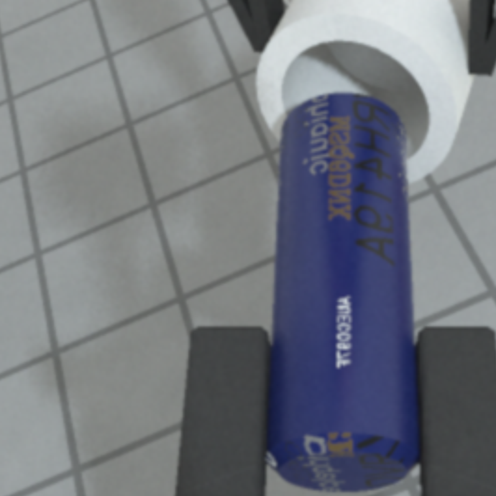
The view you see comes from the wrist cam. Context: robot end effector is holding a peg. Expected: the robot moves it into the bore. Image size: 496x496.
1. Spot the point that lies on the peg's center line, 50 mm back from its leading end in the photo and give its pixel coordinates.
(343,375)
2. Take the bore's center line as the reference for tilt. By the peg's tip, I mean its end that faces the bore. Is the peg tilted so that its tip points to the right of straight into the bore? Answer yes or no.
no
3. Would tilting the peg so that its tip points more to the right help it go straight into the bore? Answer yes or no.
yes
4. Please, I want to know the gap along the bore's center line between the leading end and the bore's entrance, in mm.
3.3 mm
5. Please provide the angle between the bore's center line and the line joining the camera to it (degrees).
42°
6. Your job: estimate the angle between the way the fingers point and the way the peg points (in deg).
0°
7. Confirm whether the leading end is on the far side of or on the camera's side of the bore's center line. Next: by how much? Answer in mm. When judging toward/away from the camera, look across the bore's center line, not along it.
Far side, 2.6 mm
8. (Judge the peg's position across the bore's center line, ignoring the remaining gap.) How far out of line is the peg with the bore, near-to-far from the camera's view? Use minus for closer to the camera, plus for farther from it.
+2.6 mm
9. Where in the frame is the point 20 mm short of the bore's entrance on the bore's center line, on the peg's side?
(322,184)
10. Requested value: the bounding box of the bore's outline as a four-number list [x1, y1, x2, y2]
[281, 40, 429, 169]
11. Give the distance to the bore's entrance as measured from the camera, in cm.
15.3 cm
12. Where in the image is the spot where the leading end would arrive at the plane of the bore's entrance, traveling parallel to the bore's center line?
(348,119)
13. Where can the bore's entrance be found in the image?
(354,110)
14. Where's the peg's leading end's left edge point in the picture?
(293,120)
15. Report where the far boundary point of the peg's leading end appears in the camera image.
(328,163)
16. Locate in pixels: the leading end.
(343,130)
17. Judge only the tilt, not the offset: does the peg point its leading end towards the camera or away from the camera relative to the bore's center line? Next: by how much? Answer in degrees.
Towards, 1°
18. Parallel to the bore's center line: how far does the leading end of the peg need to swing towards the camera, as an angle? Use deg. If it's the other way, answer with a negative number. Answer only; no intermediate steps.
-1
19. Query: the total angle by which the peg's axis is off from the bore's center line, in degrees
18°
